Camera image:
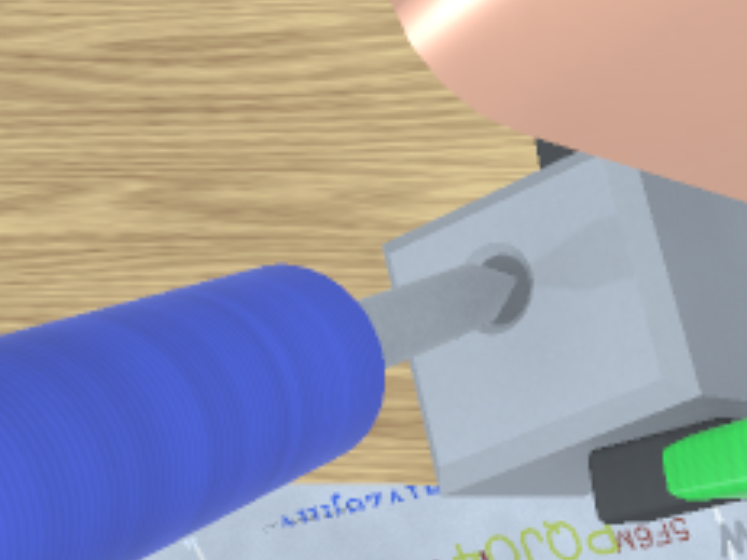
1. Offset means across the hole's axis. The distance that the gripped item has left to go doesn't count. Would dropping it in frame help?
Yes
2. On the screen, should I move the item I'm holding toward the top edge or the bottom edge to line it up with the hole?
bottom
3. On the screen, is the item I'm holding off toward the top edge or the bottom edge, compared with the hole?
top
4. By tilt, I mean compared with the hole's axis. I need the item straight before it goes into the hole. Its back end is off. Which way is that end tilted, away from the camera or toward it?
Toward the camera.
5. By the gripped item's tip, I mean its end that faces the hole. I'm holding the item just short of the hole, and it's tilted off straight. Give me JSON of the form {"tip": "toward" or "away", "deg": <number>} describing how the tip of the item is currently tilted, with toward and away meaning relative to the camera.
{"tip": "away", "deg": 14}
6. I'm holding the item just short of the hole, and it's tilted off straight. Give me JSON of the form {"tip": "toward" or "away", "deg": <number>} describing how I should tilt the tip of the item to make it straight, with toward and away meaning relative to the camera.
{"tip": "toward", "deg": 14}
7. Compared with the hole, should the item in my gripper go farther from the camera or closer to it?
It should go farther from the camera.
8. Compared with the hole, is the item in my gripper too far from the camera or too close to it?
It's too close to the camera.
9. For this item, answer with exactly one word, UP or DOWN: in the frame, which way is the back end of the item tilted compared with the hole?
DOWN
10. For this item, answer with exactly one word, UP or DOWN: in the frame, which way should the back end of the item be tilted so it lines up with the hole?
UP
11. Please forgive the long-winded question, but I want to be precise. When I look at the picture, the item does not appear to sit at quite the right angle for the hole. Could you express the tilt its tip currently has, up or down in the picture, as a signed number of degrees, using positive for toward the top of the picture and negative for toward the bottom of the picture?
+14°
